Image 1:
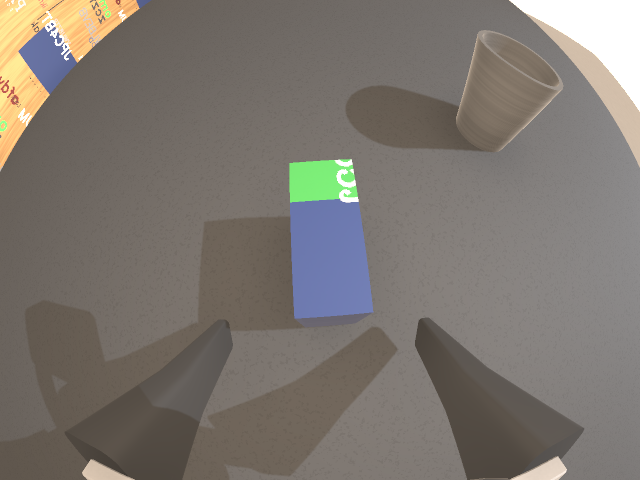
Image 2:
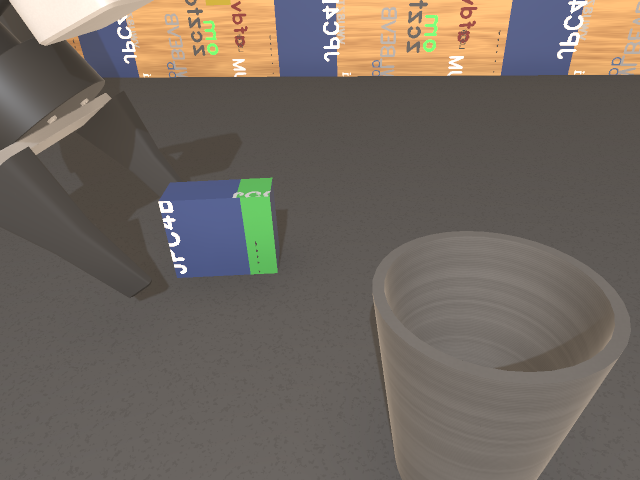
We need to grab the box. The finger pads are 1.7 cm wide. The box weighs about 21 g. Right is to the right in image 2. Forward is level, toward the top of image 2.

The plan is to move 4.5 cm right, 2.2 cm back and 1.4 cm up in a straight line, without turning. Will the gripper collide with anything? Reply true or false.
false
